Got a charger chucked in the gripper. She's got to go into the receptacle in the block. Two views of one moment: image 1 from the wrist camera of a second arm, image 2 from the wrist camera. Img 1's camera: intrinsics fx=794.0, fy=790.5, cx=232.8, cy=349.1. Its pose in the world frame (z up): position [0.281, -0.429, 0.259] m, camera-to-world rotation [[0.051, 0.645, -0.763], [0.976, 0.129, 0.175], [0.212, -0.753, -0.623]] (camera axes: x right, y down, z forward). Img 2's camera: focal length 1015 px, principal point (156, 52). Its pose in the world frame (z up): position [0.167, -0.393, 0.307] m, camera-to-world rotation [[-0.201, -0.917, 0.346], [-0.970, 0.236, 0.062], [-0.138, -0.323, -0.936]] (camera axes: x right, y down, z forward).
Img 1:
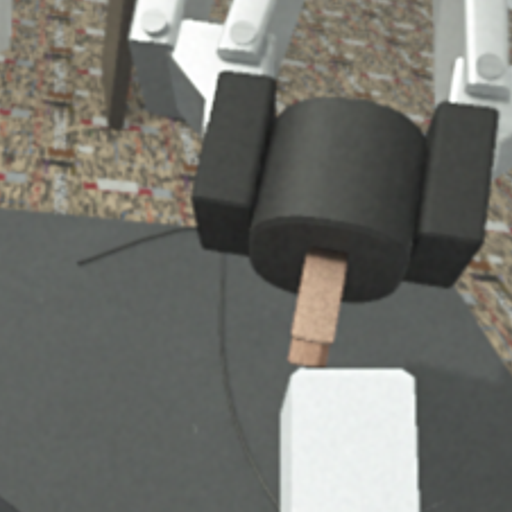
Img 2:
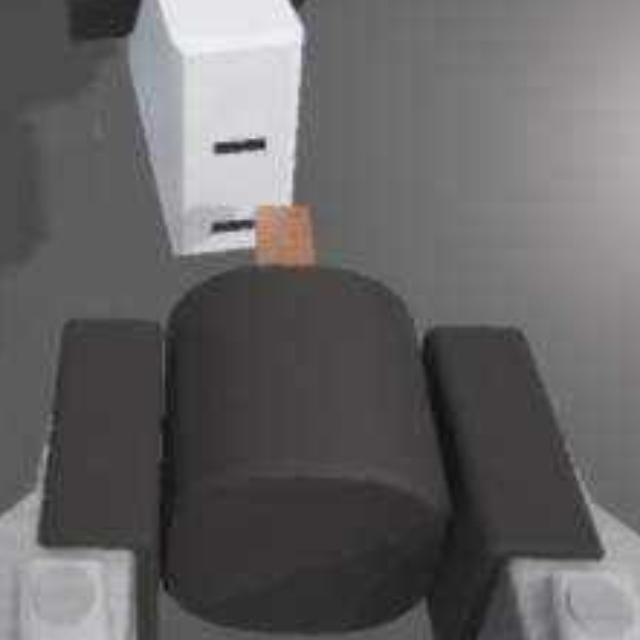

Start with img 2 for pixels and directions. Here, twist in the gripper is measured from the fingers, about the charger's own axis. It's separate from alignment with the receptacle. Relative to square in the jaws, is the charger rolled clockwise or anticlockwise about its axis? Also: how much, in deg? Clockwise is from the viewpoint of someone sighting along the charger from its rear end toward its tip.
0°
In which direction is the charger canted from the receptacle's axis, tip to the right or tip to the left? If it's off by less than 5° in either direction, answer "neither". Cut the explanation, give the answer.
right
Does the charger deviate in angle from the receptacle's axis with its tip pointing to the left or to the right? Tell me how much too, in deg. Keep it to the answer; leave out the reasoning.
12° right
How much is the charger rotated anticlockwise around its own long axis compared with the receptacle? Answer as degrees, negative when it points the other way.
-1
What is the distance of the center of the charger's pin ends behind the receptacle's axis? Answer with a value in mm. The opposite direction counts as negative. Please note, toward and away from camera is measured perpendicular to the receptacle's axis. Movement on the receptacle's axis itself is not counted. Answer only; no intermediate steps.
4
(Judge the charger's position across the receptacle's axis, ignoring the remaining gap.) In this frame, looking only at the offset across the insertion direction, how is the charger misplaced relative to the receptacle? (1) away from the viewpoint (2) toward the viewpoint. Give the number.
1
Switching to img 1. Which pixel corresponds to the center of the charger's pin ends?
(308, 354)
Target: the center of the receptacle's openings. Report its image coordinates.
(332, 395)
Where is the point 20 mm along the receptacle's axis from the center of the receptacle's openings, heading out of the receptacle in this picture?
(330, 272)
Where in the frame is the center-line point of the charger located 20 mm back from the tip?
(329, 243)
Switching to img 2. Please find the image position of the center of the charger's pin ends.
(276, 244)
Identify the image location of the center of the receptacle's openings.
(238, 187)
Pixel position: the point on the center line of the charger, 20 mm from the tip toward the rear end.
(287, 387)
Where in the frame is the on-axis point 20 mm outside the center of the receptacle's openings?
(277, 303)
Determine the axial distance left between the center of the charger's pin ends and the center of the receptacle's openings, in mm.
7
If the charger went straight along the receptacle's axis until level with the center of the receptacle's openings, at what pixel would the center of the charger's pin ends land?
(262, 206)
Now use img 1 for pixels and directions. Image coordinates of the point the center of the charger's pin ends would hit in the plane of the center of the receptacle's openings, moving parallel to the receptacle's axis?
(309, 398)
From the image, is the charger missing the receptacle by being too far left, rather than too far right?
Yes
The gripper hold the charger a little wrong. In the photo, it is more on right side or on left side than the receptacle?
Left side
